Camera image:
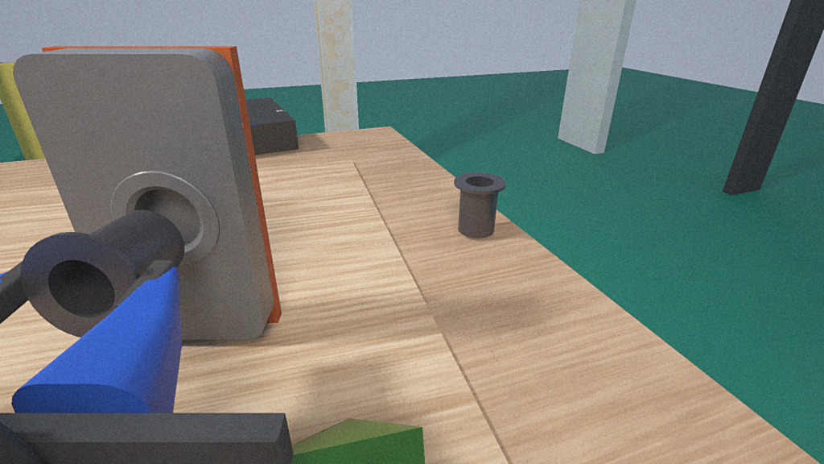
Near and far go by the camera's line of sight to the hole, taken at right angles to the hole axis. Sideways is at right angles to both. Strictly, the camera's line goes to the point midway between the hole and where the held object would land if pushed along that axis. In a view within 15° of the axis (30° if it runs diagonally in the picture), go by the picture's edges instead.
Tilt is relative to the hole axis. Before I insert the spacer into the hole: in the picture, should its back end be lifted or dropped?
Dropped
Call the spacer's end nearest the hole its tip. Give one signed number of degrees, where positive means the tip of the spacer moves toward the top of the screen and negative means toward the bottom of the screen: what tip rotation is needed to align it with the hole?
6
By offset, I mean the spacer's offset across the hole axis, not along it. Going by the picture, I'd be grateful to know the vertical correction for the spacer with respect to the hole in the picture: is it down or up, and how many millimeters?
Up, 1.7 mm
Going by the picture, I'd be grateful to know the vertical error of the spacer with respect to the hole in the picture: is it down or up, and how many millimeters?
Down, 1.7 mm
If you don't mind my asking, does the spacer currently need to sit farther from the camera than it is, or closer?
farther
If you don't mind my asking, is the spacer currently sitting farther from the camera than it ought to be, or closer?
closer
